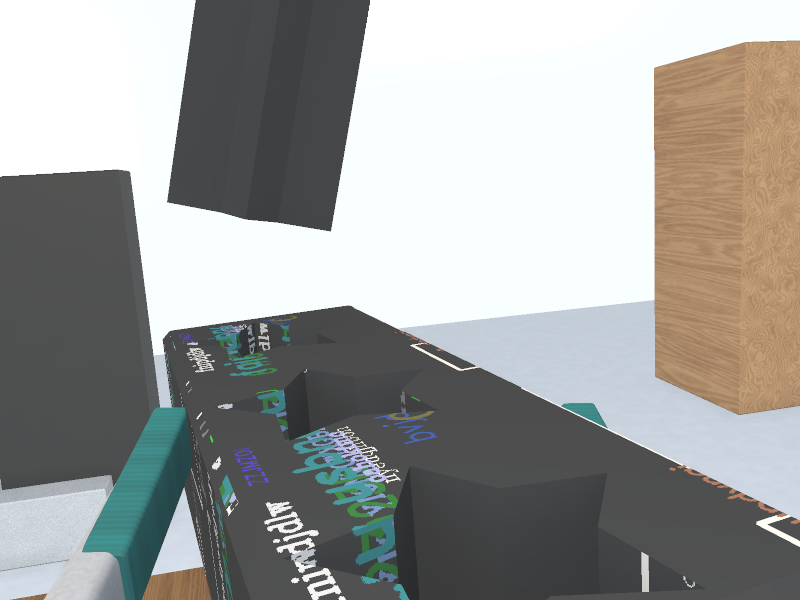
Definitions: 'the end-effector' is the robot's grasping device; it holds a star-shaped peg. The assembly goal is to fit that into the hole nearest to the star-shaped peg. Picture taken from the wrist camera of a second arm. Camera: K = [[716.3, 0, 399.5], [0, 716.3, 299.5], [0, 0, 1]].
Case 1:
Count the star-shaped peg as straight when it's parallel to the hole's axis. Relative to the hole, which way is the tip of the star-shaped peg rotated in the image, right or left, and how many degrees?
Left, 14.9 degrees
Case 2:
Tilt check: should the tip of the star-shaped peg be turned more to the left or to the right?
right
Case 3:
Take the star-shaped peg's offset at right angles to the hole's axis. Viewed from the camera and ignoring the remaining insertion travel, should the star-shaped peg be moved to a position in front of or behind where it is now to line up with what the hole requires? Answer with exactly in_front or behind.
in_front
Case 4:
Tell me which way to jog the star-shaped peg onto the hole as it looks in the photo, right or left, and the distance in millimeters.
Right, 1.1 millimeters
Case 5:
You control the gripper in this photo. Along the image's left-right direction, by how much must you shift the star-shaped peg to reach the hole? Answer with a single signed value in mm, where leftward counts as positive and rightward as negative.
-1.1 mm
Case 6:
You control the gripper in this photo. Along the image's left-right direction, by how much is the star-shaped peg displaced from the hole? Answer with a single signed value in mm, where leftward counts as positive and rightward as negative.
+1.1 mm
